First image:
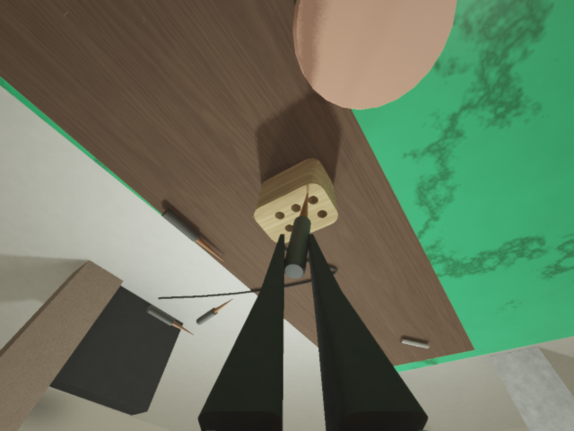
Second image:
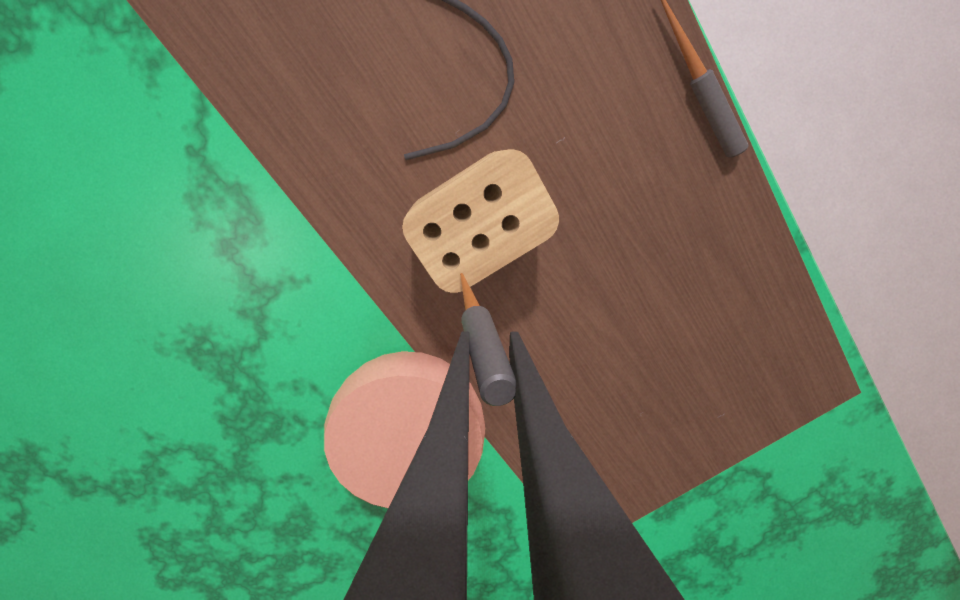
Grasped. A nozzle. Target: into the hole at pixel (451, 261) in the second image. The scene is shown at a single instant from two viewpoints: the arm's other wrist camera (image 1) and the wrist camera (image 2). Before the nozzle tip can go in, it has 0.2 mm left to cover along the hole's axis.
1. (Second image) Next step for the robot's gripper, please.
Swing the nozzle's rear end 5° left and 7° toward the top of the picture, pivoting on its tip. Move the nozzle 4.3 mm left and 5.7 mm toward the top of the picture. Then guide it straight in.
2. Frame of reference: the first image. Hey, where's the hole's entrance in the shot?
(313, 200)
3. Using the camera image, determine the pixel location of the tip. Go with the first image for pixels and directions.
(307, 193)
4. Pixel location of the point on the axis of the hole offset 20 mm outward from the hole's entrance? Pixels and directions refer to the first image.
(313, 216)
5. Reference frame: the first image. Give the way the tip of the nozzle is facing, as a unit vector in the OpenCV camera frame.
[0.14, -0.49, 0.86]
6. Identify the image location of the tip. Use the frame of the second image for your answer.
(461, 274)
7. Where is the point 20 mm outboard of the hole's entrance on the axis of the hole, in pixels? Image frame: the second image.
(451, 272)
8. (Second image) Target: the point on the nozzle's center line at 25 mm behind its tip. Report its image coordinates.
(469, 298)
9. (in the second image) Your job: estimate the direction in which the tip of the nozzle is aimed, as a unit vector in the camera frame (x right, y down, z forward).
[-0.14, -0.42, 0.90]
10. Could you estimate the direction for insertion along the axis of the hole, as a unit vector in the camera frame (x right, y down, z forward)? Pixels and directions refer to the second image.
[-0.06, -0.31, 0.95]
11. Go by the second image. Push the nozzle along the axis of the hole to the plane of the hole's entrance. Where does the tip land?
(461, 274)
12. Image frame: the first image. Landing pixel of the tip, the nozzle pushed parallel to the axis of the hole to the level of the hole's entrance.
(307, 193)
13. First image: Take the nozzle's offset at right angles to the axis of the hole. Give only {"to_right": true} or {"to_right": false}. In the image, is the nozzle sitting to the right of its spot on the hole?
{"to_right": false}
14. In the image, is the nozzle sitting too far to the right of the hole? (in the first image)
No
